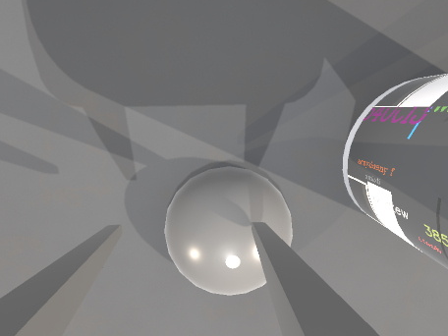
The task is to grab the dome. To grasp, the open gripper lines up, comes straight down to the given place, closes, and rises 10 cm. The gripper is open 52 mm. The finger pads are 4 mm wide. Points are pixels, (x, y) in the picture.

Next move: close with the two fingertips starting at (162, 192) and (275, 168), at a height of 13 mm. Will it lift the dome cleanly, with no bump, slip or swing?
No.
